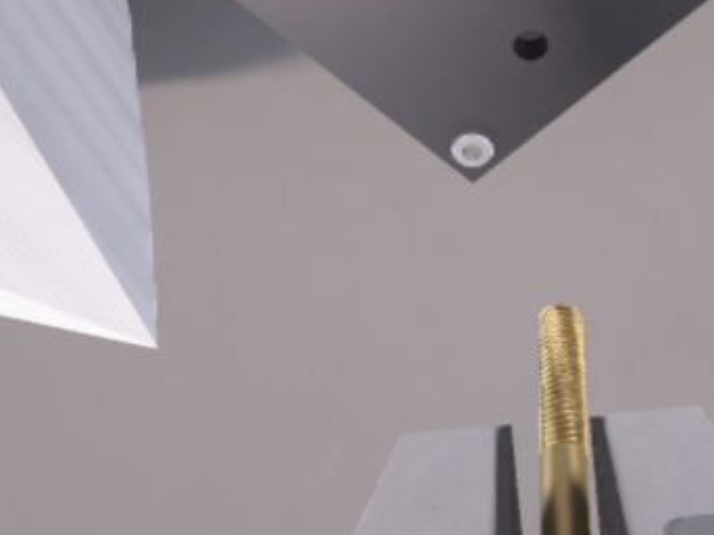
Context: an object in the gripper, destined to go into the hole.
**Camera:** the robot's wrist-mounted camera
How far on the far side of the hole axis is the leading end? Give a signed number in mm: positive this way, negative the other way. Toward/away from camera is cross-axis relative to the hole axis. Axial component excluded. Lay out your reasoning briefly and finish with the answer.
Leading end at [560, 316], hole at [530, 45]
Gap along the axis ≈ 47.7 mm
Pushed straight in, it lands at [544, 85]
Its miss has a component of 40.1 px away from the camera
Scale that way ≈ 5.72 px/mm
Offset = 40.1 / 5.72 = 7.0 mm
So: +7.0
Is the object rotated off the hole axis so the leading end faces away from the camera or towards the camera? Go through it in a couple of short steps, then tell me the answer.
If it were straight, the object would be seen about 46° from end-on
It's seen about 49° from end-on
Its rear end leans 49 - 46 = 3° away from the camera, so its leading end points towards the camera
So: towards
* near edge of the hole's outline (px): [529, 30]
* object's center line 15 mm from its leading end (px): [562, 427]
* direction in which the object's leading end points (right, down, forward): [0.00, -0.65, 0.76]
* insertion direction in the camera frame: [-0.03, -0.60, 0.80]
